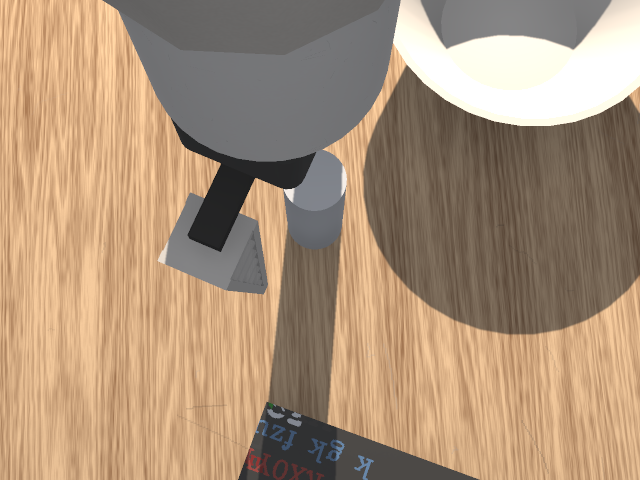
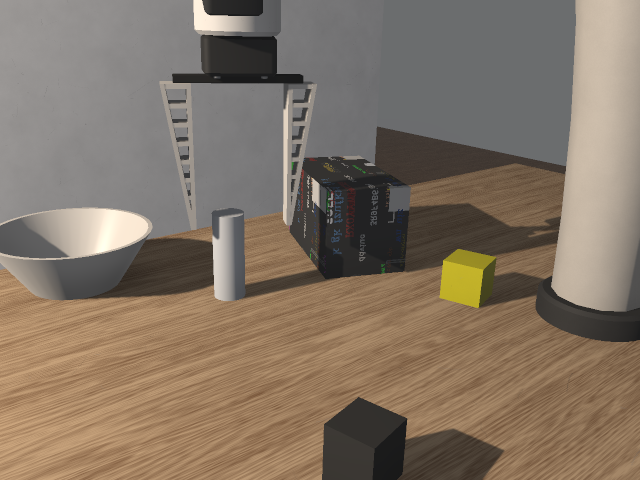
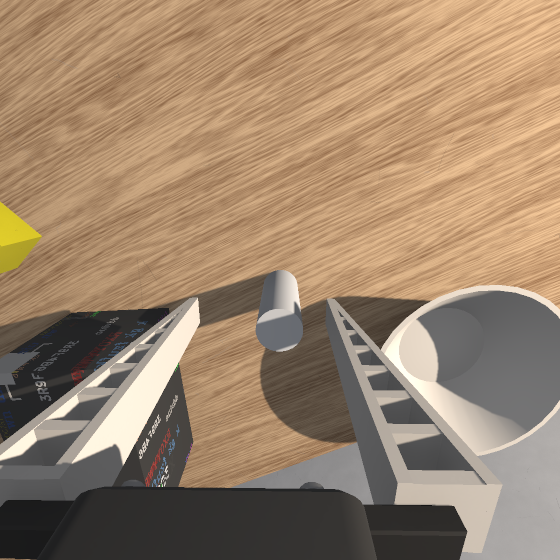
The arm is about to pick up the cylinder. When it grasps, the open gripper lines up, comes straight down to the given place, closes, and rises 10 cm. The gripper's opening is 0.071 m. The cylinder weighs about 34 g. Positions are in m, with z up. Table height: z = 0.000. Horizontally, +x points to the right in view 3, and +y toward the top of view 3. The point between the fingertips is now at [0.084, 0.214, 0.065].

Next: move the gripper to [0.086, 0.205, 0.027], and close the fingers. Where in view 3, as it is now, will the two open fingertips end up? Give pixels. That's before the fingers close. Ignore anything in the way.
[216, 298] and [320, 299]

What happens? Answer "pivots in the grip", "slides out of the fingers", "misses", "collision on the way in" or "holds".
holds
